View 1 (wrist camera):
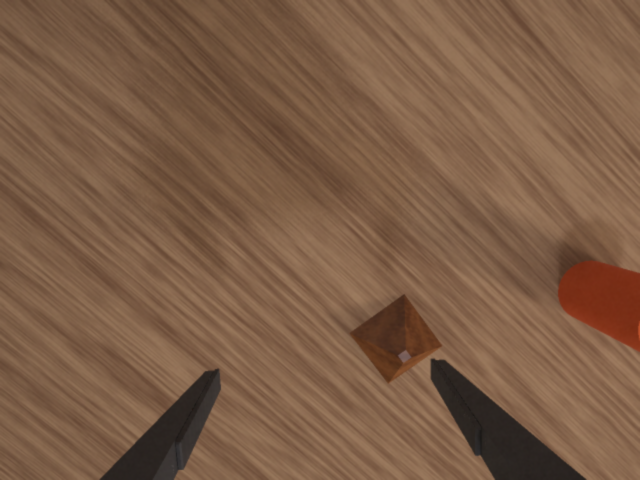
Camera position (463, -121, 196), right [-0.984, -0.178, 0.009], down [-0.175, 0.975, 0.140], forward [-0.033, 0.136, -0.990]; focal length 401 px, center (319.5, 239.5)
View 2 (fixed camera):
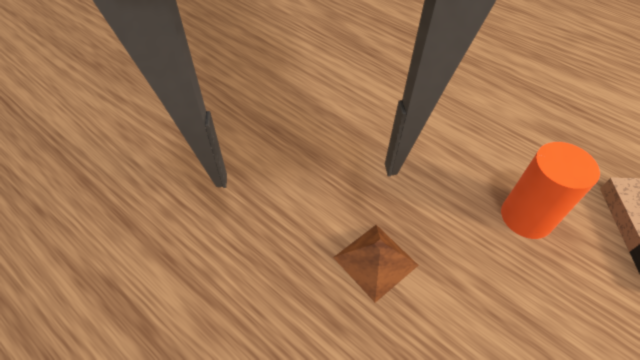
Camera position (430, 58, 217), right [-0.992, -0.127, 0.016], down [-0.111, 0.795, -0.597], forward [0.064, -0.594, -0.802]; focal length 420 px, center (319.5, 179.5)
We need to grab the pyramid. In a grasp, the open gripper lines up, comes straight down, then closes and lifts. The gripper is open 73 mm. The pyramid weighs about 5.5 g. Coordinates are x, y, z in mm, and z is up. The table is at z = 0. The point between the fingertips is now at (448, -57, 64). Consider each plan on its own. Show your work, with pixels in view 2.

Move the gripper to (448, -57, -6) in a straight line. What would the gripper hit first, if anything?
Path of the gripper's tip: (307, 175) to (308, 246)
Height above the table: 64 mm to -6 mm
After 53 mm, a finger hits the pyramid at (378, 232).
Answer: The pyramid

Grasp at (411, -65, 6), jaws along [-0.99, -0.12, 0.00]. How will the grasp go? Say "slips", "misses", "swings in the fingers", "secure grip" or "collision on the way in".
Open fingertips: (310, 231) and (437, 233)
Their height above the table: 6 mm
Way in: clear.
The fingers overlap it by 6 mm from their tips.
They meet a corner or a slope.
That's too steep for friction to hold.
Answer: slips
